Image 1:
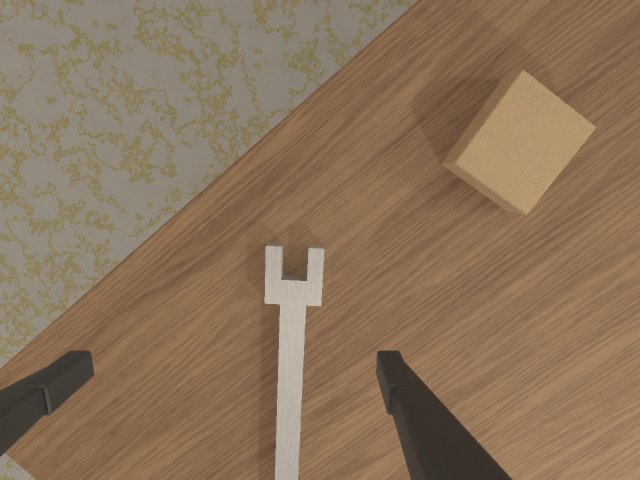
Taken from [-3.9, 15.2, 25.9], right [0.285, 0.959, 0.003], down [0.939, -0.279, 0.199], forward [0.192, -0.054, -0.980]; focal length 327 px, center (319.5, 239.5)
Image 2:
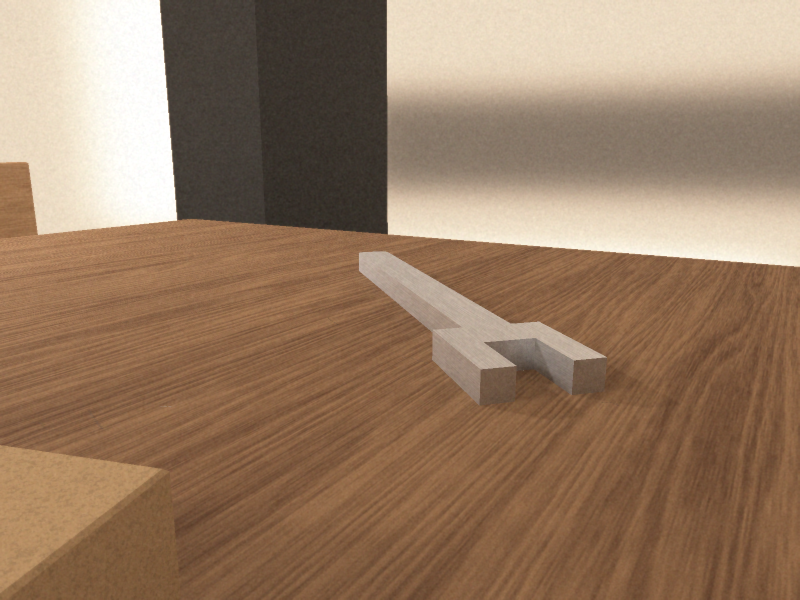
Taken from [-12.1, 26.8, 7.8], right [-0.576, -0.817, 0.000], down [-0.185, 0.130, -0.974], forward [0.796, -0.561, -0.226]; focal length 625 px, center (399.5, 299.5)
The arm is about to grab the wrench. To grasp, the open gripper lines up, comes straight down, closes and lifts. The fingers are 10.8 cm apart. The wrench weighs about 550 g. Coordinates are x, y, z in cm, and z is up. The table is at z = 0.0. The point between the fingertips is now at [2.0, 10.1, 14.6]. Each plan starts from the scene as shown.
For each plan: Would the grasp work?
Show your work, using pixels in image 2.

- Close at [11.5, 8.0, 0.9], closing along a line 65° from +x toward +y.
Open fingertips: [324, 303] and [538, 294]
Their height above the table: 0.9 cm
Way in: clear.
The fingers overlap it by 0.4 cm from their tips.
Width at the pads: 2.1 cm
Once gripped, the pads press on it about 5° from head-on.
Weight: about 550 g
Center of mass: [434, 303], 0.0 cm horizontally from the middle of where it's gripped
The pads can hold that.
Answer: Yes

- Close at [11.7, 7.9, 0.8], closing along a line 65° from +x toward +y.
Open fingertips: [325, 303] and [537, 295]
Their height above the table: 0.8 cm
Way in: clear.
The fingers overlap it by 0.4 cm from their tips.
Width at the pads: 2.1 cm
Once gripped, the pads press on it about 5° from head-on.
Weight: about 550 g
Center of mass: [434, 303], 0.2 cm horizontally from the middle of where it's gripped
The pads can hold that.
Answer: Yes
